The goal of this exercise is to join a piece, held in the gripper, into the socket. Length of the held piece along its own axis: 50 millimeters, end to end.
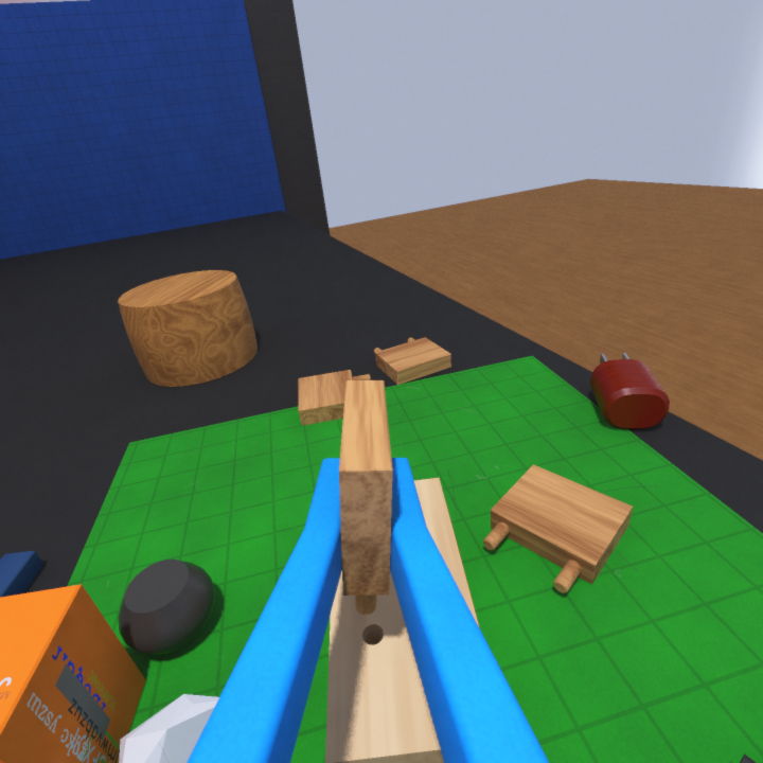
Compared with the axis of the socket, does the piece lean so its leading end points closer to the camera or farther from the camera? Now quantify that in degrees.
closer, 3°
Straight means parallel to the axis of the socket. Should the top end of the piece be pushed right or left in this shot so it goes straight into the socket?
Left.
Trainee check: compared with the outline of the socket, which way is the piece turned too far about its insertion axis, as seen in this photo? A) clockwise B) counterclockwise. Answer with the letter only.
A
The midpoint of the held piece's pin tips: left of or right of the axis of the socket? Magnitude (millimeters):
0.0 mm
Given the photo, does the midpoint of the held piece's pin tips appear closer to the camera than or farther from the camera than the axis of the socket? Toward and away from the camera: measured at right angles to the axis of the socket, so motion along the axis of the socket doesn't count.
closer
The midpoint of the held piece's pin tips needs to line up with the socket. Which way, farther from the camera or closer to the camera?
farther
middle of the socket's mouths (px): (370, 589)
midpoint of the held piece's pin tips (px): (365, 562)
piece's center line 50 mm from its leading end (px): (365, 418)
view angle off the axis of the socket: 37°
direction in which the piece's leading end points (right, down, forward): [-0.01, 0.90, 0.43]
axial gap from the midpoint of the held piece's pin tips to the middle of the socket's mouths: 16.1 mm
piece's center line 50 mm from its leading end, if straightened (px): (340, 427)
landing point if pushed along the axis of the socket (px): (372, 596)
